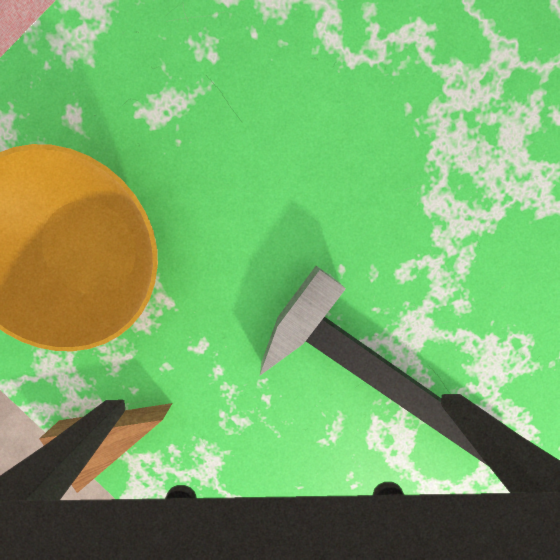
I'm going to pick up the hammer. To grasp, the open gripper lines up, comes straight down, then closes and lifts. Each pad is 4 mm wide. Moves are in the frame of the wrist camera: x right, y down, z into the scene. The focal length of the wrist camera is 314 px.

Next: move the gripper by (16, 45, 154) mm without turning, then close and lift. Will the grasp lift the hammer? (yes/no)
no

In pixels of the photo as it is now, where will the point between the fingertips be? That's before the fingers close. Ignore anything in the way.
(301, 383)

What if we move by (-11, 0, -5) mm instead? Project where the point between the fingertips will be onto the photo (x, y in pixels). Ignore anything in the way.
(249, 407)

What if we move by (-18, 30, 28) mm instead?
(239, 446)
